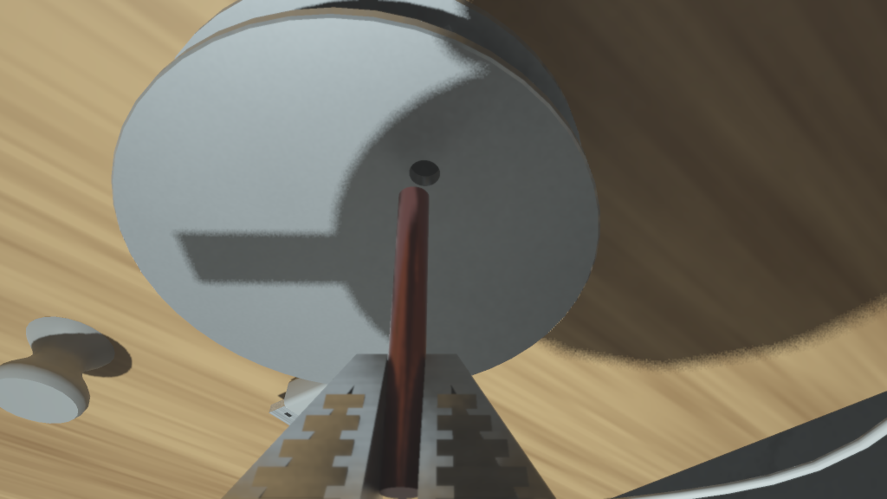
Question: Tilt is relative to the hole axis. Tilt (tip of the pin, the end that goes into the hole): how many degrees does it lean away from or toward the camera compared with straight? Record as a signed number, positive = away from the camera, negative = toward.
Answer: -10°

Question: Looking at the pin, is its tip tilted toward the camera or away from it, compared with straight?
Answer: toward

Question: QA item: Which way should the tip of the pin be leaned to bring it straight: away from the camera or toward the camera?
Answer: The tip should be leaned 10° away from the camera.

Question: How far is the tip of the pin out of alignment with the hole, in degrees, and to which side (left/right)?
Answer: 2 degrees, left

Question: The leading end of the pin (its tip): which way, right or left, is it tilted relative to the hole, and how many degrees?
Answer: Left, 2°

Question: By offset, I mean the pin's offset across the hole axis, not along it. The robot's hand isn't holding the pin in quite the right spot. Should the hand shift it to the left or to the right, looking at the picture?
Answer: It should shift it to the right.

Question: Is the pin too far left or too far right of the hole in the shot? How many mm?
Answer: Left, 1.4 mm

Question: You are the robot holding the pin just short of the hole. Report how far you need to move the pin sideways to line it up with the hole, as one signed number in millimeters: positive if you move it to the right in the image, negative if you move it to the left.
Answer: +1.4 mm
